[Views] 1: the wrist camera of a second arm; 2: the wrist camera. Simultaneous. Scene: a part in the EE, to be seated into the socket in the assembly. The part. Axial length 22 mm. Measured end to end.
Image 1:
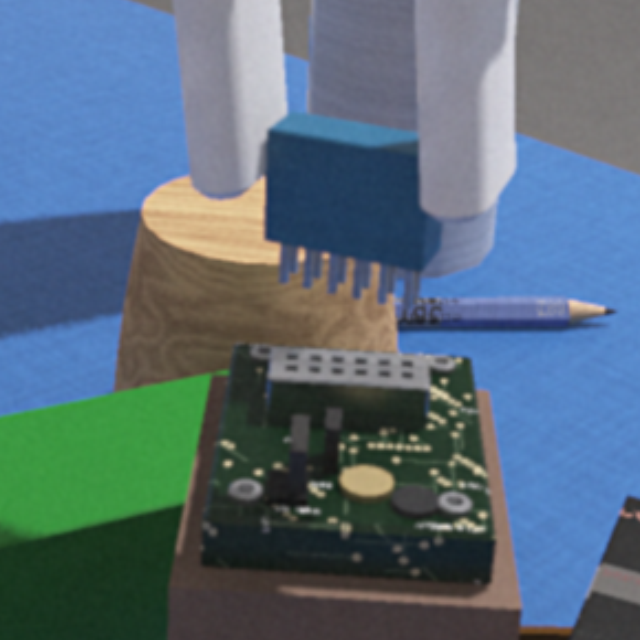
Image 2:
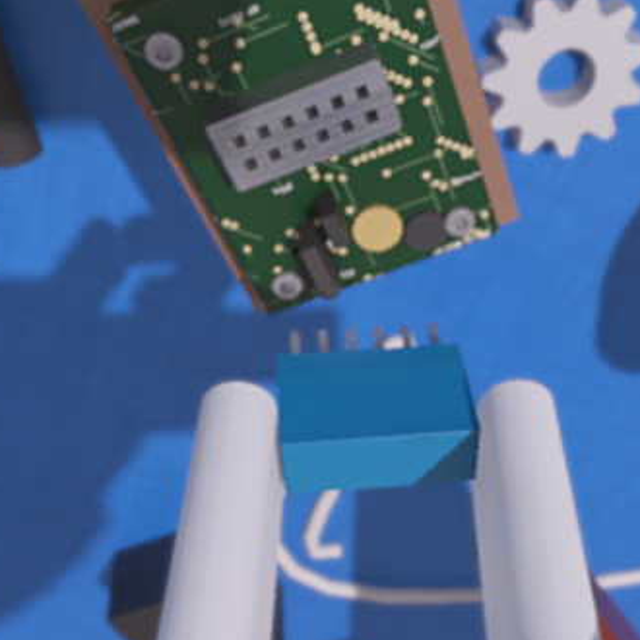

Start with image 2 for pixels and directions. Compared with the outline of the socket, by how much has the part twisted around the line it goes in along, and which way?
Clockwise, 19.5°.

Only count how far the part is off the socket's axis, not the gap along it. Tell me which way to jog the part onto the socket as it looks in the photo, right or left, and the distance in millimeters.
Left, 4.0 millimeters

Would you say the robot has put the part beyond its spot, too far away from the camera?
Yes

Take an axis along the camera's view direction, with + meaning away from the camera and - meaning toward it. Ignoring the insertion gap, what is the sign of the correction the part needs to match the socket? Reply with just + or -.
-
